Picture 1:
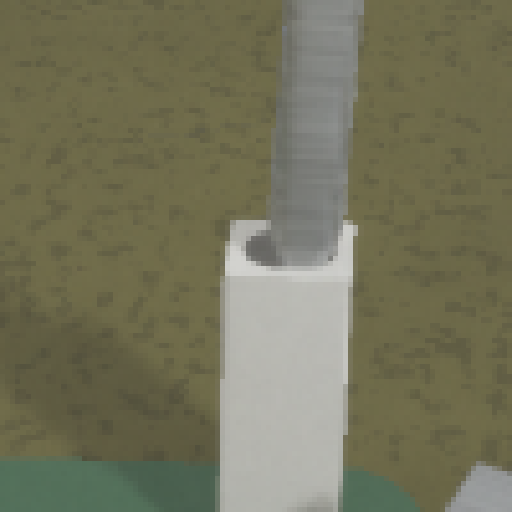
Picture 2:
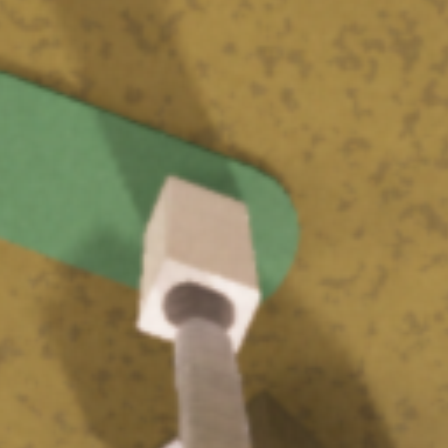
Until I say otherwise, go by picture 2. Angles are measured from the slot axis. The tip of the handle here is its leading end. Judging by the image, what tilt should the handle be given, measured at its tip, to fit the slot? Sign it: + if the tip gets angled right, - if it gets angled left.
2°
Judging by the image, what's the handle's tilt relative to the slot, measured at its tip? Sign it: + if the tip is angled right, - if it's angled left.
-2°
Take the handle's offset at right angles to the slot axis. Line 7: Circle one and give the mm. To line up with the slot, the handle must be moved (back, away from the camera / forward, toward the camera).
Forward, toward the camera, 3 mm
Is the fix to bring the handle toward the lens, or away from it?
Toward the lens, 3 mm.
